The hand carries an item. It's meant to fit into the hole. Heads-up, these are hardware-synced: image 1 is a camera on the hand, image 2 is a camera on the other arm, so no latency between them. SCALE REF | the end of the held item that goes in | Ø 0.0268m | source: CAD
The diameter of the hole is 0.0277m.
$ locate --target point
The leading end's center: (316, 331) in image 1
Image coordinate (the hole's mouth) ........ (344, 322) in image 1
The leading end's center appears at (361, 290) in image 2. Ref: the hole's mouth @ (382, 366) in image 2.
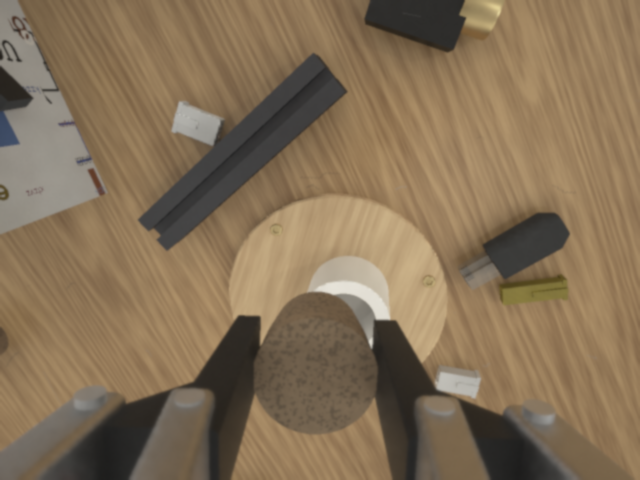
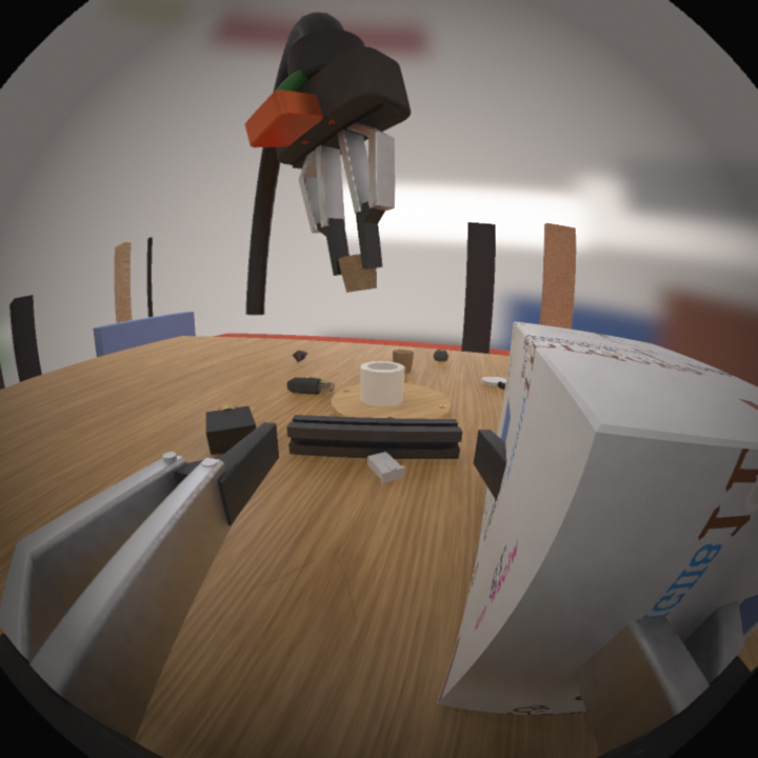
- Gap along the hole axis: 66.4 mm
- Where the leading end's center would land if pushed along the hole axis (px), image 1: (336, 252)
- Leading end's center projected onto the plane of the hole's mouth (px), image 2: (360, 373)

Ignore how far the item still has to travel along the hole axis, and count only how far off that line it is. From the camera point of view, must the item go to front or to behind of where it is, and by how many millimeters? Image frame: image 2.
To behind, 26.4 mm

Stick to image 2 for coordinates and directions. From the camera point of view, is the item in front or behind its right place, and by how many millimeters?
In front, 26.4 mm
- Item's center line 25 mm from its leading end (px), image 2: (357, 258)

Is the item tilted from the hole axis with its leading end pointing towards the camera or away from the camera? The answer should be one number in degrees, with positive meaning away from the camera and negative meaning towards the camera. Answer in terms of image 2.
1
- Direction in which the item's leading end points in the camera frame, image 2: [0.14, 0.95, 0.29]

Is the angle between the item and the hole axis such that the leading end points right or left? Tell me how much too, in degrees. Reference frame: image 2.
Right, 9 degrees

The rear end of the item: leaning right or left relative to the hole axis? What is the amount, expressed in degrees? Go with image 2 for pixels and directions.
Left, 9 degrees
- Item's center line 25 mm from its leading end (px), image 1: (315, 374)
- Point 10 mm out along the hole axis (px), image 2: (383, 355)

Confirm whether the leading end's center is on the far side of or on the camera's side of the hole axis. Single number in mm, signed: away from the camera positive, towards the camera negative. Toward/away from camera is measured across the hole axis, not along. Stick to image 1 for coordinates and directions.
-31.2

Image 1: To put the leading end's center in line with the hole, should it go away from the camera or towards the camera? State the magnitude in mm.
Away, 31.2 mm

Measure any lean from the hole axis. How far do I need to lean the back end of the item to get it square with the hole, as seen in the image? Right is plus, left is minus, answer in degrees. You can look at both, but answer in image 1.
-5°

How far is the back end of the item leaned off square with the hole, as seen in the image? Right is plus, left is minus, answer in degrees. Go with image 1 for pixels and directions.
5°
